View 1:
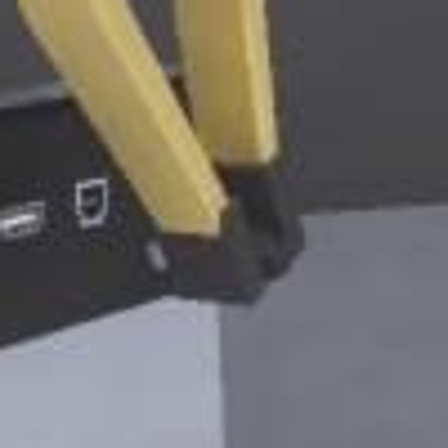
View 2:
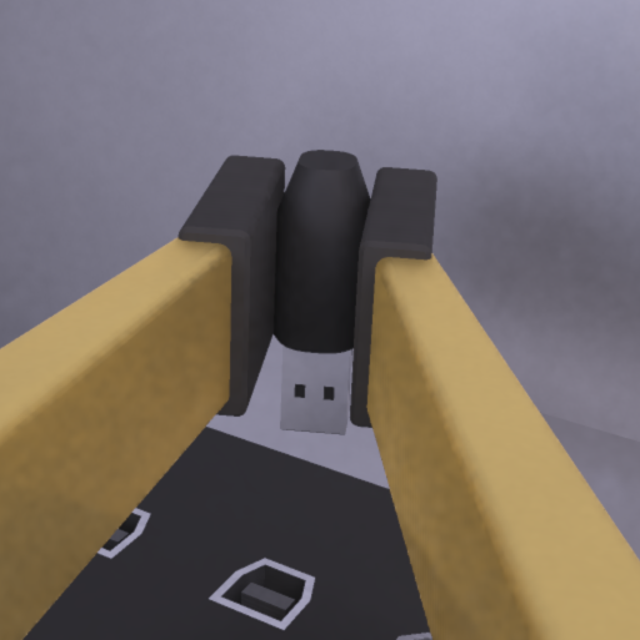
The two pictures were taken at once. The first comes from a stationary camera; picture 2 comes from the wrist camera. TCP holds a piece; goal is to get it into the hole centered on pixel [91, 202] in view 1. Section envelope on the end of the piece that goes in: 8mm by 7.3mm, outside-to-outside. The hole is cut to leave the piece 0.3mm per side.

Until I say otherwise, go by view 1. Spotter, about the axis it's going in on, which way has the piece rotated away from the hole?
Counterclockwise
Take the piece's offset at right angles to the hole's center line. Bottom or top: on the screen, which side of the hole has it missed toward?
bottom
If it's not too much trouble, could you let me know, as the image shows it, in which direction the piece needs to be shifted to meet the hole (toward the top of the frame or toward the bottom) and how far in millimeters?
Toward the top of the frame, 9.4 mm
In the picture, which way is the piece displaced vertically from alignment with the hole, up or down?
Down
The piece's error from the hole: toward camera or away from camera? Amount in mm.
Away from camera, 1.7 mm.
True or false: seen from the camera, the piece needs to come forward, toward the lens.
True
